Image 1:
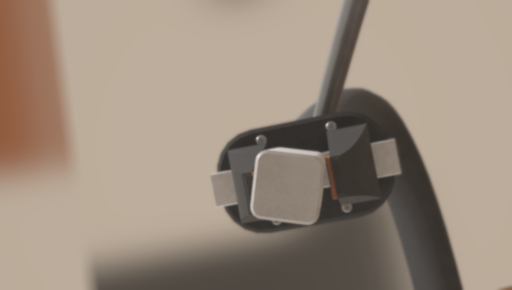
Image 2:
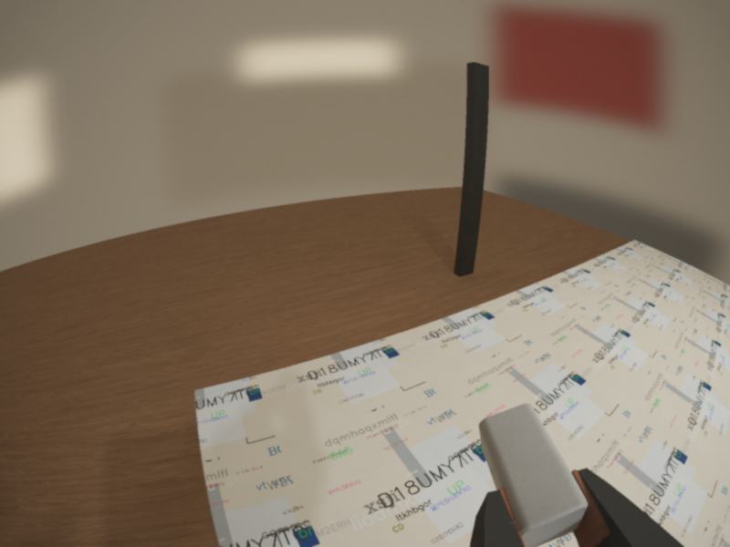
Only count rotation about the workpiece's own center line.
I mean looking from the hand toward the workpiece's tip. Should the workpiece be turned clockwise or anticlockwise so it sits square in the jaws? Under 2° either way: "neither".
clockwise
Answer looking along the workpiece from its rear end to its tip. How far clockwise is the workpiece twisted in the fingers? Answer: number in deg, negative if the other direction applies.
-18
